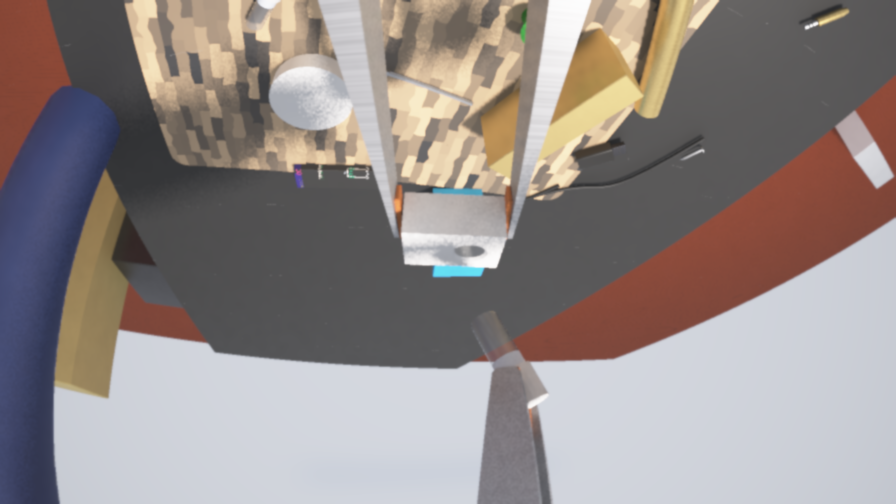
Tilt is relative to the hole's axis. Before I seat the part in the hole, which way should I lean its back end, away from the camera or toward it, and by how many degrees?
Away from the camera, by 8 degrees.
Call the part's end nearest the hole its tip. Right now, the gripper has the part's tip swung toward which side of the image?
Left
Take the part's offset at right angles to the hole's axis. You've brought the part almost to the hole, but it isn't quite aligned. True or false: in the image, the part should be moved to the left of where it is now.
True
